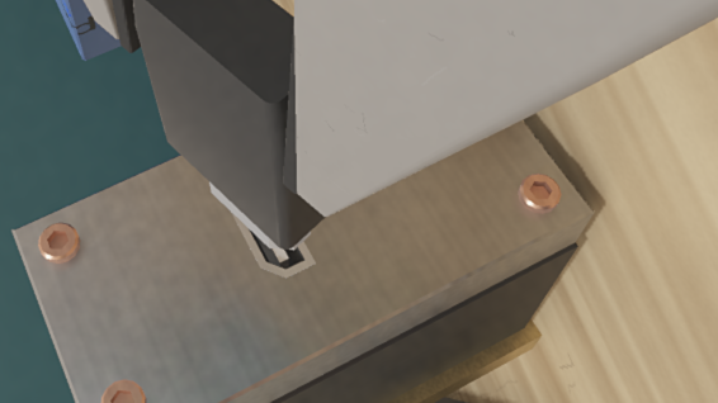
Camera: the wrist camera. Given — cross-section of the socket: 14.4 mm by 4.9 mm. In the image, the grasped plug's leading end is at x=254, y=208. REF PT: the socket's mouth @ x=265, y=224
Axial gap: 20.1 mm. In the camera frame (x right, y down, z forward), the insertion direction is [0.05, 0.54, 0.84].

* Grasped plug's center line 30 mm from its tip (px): x=234, y=60
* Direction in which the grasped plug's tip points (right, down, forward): [0.06, 0.55, 0.83]
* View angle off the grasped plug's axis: 26°
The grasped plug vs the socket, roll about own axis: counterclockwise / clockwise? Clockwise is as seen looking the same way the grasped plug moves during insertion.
Counterclockwise
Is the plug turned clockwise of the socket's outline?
No.
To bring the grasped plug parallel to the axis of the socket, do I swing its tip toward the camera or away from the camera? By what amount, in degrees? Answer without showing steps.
Away, 1°
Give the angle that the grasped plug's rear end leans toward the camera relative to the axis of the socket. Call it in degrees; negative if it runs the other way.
-1
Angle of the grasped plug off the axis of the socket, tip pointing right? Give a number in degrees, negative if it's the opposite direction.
0
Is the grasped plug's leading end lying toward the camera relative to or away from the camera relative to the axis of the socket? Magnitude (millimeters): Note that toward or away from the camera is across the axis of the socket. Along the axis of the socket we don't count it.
Toward, 6.8 mm
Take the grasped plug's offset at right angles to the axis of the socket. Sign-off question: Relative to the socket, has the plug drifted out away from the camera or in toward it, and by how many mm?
In toward the camera, 6.8 mm
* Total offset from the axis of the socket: 6.9 mm
